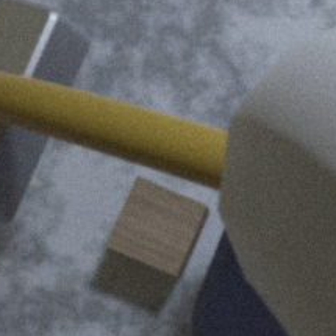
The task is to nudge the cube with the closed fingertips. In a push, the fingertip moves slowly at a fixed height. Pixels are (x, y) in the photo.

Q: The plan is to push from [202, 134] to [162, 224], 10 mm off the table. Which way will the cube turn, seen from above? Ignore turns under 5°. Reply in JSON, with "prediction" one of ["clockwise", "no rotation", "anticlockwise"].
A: {"prediction": "no rotation"}
